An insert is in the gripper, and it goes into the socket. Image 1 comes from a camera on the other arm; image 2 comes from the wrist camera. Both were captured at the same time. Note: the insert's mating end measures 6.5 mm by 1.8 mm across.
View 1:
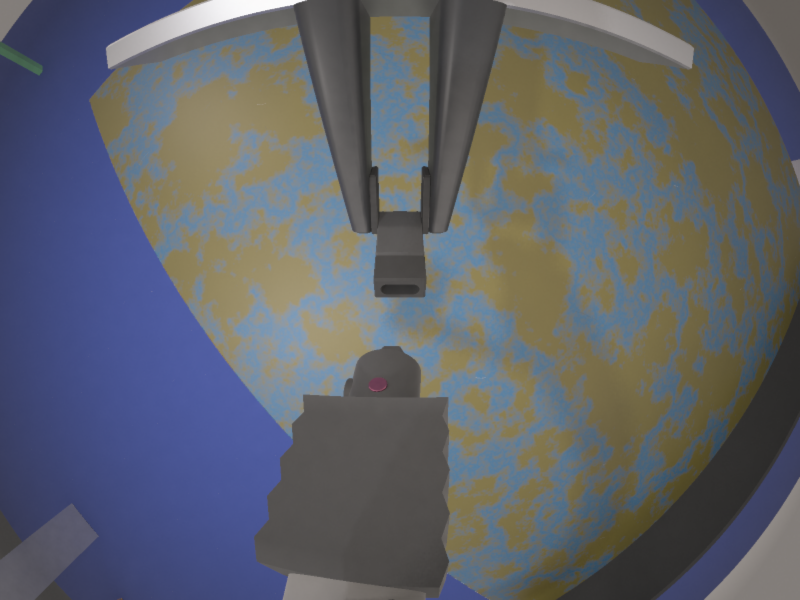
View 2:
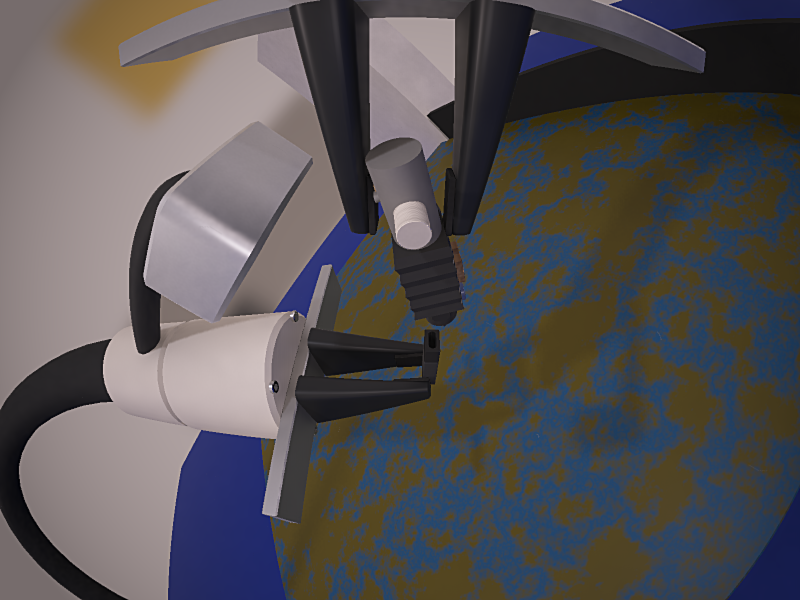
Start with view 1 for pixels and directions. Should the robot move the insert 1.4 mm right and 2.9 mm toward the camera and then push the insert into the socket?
Not yet. Swing the insert's rear end 4.9 deg right and 14.5 deg away from the camera, pivoting on its leading end. Twist it 5.9 deg clockwise, as seen from its rear end. Then make that move, and push it straight in.
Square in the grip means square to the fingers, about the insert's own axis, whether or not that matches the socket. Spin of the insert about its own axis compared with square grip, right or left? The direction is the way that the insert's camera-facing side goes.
Left
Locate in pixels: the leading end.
(391, 347)
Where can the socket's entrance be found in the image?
(399, 289)
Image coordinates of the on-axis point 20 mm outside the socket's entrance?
(399, 385)
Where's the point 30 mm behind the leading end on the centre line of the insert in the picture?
(366, 518)
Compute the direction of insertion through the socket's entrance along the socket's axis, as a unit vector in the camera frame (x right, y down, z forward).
[0.00, -0.74, 0.67]
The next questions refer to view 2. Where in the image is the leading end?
(443, 322)
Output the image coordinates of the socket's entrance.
(432, 339)
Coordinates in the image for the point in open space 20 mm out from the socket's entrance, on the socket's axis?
(436, 300)
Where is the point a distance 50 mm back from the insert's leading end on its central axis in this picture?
(404, 189)
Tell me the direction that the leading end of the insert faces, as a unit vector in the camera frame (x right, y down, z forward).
[0.26, 0.61, 0.74]
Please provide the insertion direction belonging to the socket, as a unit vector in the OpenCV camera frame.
[0.01, 0.69, 0.72]
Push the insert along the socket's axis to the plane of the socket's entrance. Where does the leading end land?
(440, 343)
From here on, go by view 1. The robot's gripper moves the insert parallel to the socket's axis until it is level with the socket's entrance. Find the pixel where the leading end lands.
(392, 299)
